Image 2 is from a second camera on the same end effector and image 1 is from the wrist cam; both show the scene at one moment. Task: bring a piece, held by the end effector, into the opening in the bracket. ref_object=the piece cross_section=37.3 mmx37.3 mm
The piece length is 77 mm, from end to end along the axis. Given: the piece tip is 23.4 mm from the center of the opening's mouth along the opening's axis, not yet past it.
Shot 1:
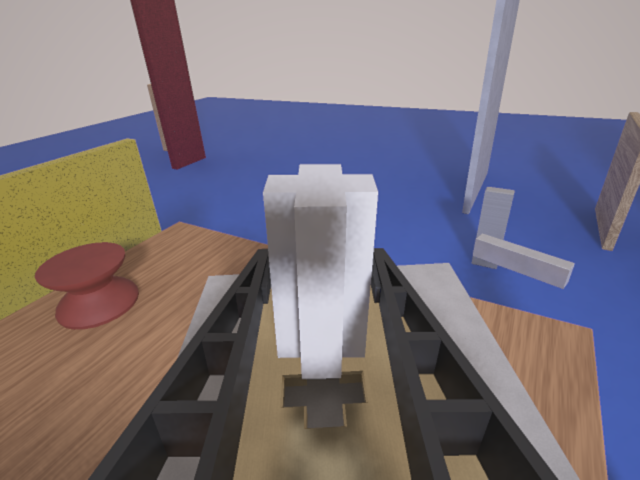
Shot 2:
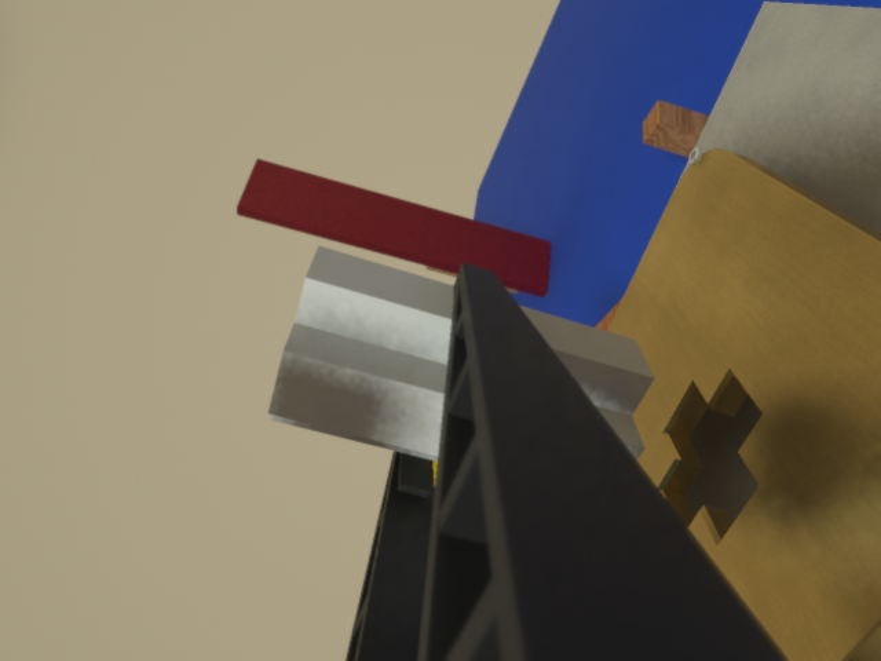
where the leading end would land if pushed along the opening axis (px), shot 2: (696, 441)
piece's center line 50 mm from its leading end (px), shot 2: (409, 365)
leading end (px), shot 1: (321, 343)
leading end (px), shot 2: (608, 419)
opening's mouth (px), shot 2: (703, 455)
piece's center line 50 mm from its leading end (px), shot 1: (320, 248)
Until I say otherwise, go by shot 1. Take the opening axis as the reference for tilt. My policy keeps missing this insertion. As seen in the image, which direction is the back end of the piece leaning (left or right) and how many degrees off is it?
Right, 2.1 degrees
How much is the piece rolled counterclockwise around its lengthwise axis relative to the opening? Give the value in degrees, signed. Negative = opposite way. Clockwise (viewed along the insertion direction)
-1.9
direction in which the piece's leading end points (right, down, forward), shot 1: [0.01, 0.86, 0.51]
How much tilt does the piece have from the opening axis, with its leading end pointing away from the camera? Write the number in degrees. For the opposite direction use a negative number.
0.9
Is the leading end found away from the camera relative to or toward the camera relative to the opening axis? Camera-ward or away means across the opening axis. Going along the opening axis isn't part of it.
away
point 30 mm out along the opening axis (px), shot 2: (586, 427)
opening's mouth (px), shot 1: (323, 388)
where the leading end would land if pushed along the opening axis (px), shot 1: (323, 379)
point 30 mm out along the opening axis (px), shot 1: (320, 341)
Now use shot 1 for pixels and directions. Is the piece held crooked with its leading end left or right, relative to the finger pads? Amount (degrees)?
0.0 degrees
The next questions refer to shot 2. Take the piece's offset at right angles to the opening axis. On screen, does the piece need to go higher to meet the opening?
No
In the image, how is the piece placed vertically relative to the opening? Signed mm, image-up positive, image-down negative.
+3 mm
